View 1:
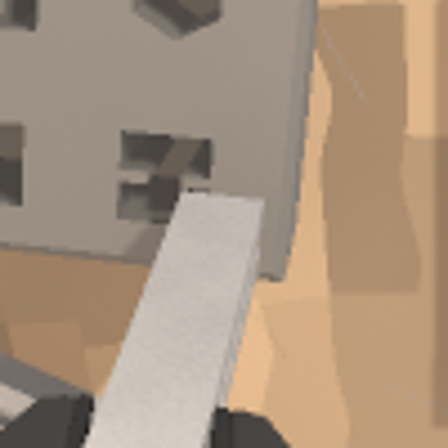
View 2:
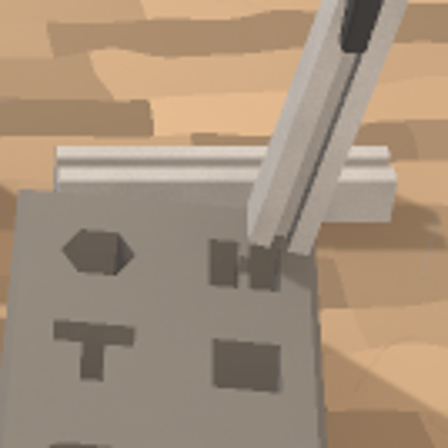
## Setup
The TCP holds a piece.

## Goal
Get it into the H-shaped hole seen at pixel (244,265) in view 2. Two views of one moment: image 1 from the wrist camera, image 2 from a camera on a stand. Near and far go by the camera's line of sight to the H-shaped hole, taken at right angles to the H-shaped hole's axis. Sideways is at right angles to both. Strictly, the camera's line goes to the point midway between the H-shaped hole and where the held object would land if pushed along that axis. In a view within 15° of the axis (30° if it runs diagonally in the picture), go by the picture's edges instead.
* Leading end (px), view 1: (220, 232)
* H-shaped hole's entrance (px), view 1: (164, 180)
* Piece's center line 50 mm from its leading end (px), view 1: (164, 414)
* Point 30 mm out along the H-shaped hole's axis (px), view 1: (128, 234)
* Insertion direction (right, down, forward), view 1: [0.20, -0.42, 0.89]
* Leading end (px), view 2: (277, 229)
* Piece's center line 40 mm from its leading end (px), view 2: (335, 76)
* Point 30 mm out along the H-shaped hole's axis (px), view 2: (260, 148)
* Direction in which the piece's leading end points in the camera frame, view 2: [-0.14, 0.79, 0.59]
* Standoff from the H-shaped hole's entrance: 2.1 mm
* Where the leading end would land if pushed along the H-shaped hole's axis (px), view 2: (276, 237)
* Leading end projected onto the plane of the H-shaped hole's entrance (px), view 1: (221, 228)
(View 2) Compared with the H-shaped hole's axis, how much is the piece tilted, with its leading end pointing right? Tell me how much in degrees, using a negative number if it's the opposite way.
-9
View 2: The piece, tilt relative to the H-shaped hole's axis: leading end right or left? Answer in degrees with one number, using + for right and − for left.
-9
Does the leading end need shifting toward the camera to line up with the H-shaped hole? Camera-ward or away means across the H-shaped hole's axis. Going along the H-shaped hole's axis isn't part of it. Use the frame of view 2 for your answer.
Yes
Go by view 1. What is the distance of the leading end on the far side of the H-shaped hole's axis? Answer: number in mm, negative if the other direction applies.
+2.5
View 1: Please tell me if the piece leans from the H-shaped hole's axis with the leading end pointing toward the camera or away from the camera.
Toward
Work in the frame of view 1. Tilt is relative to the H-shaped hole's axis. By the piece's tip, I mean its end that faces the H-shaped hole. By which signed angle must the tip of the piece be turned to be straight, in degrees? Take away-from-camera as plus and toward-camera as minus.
+9°
